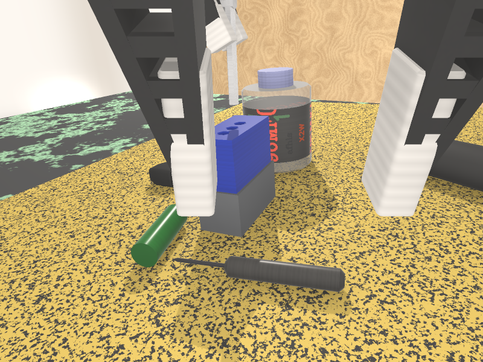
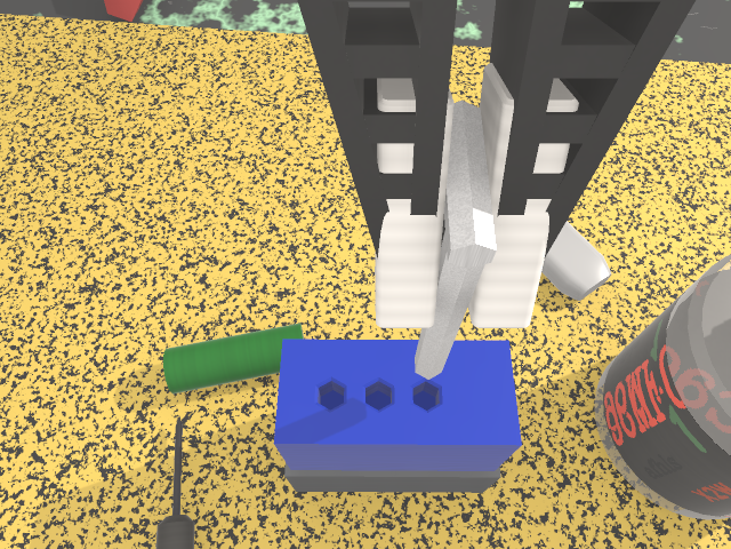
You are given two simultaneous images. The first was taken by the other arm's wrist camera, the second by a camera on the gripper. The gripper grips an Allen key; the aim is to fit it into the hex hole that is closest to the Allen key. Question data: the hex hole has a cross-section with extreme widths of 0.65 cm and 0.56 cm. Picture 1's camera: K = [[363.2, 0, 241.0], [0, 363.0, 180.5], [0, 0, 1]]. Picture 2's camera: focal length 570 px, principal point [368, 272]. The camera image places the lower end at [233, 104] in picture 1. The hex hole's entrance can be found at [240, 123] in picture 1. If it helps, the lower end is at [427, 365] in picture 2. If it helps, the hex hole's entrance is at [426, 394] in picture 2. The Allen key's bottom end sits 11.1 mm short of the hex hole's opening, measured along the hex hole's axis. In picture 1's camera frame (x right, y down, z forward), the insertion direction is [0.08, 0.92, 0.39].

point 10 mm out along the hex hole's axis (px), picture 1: [238, 106]
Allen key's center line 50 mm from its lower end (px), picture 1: [229, 7]
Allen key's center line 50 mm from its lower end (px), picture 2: [467, 241]
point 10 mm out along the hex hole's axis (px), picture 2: [430, 379]
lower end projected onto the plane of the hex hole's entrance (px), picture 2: [423, 383]
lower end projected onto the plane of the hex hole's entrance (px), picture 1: [235, 123]
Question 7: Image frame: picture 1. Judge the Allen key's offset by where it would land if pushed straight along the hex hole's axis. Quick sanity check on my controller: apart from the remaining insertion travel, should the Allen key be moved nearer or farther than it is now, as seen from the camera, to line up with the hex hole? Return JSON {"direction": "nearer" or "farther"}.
{"direction": "nearer"}
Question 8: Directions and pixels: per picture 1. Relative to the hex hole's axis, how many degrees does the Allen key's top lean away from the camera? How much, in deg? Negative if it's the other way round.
-1
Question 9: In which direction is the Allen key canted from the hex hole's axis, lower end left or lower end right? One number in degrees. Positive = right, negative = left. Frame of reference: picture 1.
-2
